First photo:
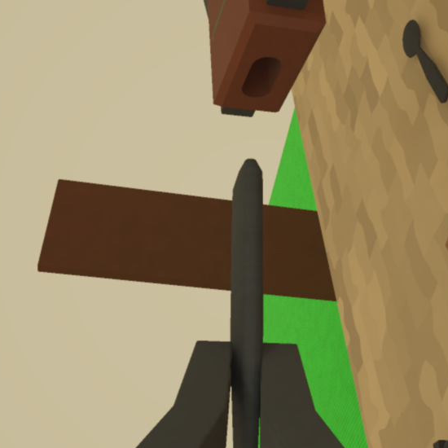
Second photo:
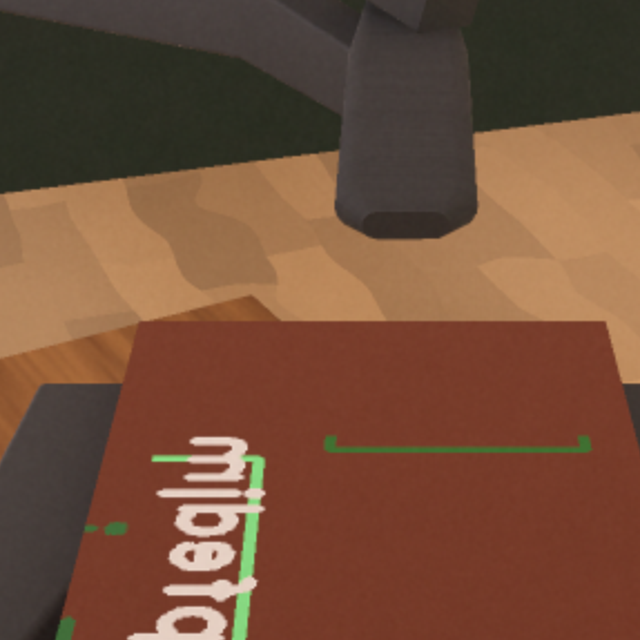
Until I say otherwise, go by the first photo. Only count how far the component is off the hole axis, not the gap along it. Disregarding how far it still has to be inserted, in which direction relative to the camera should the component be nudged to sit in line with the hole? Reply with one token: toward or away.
away
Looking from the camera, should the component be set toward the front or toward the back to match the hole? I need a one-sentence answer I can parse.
It should be set toward the back.
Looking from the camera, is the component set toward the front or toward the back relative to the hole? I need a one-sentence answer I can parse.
It is set toward the front.
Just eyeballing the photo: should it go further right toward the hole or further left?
It should go further right.
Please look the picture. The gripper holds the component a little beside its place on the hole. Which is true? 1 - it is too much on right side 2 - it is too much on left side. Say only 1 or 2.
2
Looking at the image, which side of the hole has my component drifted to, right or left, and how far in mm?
Left, 5.1 mm
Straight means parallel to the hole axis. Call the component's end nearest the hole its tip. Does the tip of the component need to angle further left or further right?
Further left
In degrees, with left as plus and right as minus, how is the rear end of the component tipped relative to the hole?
+4°
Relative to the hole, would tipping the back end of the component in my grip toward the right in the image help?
Yes
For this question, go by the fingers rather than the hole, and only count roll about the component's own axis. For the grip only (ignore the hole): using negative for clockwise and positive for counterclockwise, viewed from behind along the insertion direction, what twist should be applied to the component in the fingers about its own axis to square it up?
16°
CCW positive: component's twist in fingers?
-16°
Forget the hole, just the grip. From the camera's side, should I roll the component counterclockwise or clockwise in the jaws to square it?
counterclockwise
